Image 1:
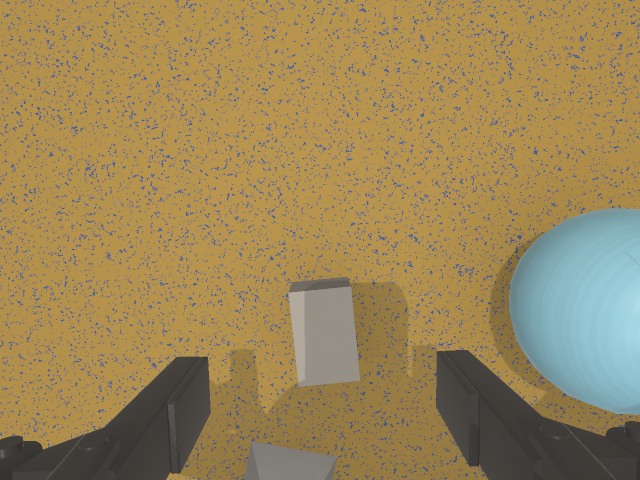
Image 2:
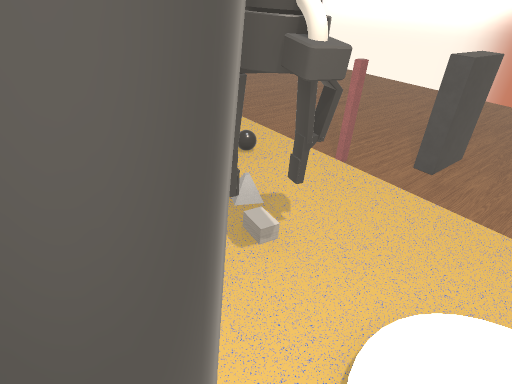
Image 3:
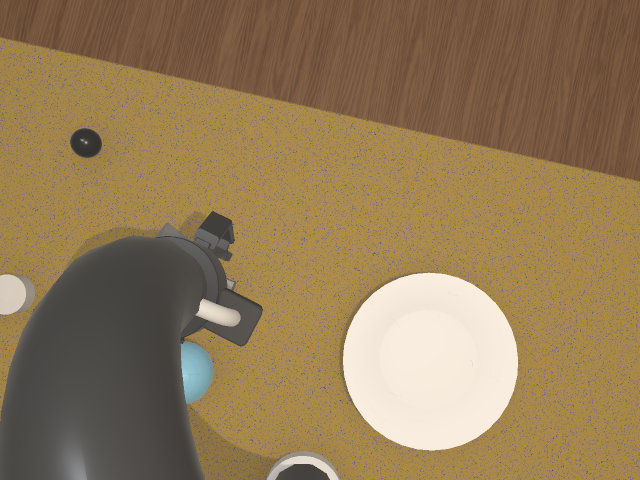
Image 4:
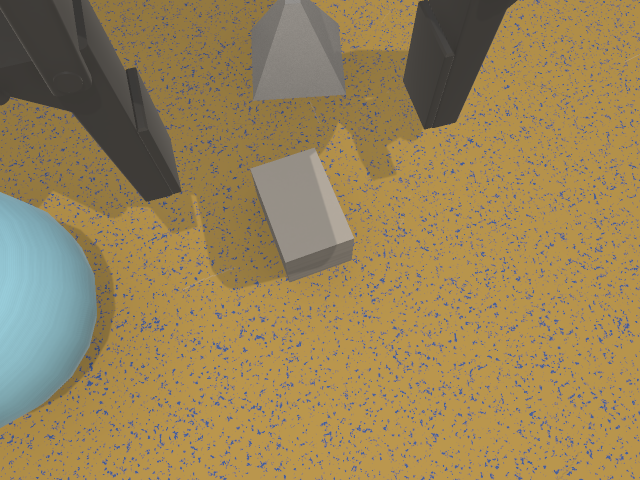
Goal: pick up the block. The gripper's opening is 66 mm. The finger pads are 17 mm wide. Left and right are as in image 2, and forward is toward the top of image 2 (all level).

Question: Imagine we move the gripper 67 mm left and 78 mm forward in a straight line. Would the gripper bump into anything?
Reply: No.
